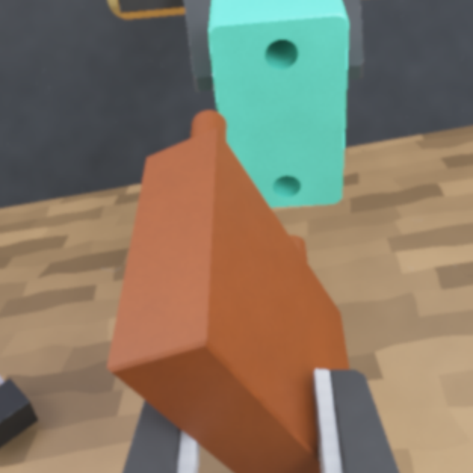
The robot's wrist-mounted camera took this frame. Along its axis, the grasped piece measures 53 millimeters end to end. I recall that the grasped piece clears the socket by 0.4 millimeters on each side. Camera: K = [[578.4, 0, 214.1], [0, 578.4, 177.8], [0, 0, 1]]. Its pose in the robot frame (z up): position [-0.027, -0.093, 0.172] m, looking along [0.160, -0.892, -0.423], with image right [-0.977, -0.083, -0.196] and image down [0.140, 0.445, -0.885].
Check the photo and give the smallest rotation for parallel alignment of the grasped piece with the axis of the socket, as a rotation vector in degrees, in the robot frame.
[2, 0, 0]

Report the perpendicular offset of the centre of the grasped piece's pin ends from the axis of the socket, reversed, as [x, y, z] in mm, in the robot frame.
[-7.3, -0.3, -1.3]

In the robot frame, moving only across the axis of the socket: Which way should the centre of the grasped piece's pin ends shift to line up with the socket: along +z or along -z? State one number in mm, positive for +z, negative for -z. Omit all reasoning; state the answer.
-1.3

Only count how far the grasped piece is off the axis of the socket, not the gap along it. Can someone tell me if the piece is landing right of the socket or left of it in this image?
It's landing left of it.

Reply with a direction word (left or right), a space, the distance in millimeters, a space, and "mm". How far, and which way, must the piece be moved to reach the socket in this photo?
right 7.4 mm

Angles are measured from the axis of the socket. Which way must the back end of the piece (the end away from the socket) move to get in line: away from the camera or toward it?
Toward it

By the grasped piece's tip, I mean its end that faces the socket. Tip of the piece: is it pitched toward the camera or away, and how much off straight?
Toward, 2°

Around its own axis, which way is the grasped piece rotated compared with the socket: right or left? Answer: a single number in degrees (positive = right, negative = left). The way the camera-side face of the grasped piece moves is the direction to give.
-23

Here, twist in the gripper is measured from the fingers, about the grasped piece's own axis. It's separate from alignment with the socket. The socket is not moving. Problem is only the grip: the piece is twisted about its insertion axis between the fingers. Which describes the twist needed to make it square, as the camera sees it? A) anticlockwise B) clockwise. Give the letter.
B

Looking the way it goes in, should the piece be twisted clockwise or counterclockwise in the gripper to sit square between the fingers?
It should be twisted clockwise in the gripper.
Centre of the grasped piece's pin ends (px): x=253, y=188
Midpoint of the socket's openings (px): x=284, y=126
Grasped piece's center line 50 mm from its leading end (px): x=260, y=432
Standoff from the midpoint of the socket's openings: 22.5 mm
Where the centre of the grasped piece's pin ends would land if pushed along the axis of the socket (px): x=252, y=126
